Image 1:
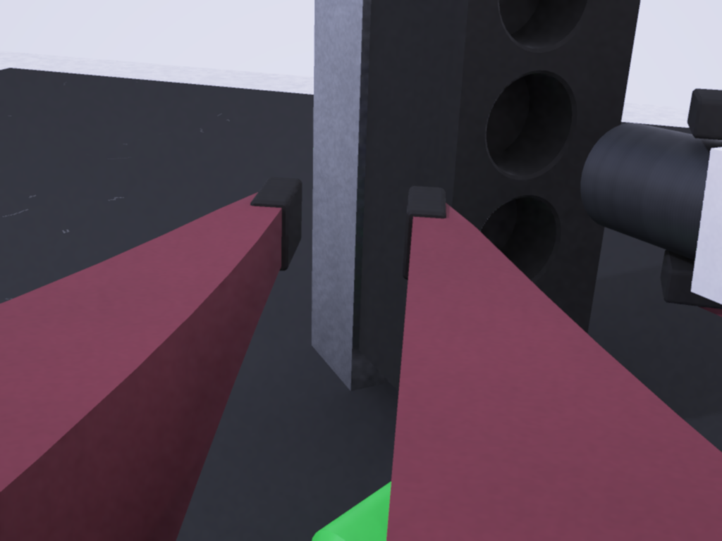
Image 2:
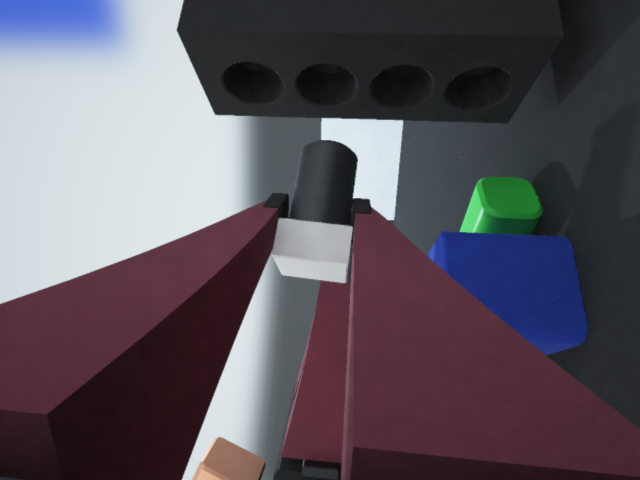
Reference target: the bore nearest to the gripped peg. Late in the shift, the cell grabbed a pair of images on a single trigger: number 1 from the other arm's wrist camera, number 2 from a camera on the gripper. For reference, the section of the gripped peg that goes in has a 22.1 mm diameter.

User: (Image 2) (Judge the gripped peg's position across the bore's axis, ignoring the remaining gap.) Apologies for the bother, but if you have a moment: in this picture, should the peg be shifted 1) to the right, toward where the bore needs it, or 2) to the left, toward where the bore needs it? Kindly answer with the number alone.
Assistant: 2
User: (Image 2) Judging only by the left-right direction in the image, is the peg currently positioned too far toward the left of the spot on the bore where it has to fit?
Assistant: No
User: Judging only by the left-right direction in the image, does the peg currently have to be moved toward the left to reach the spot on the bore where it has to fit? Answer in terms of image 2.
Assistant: Yes
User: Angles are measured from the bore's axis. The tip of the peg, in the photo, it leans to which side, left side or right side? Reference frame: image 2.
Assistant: right
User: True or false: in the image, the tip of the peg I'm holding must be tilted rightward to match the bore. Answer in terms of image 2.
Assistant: False
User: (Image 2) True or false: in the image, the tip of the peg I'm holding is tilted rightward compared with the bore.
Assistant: True
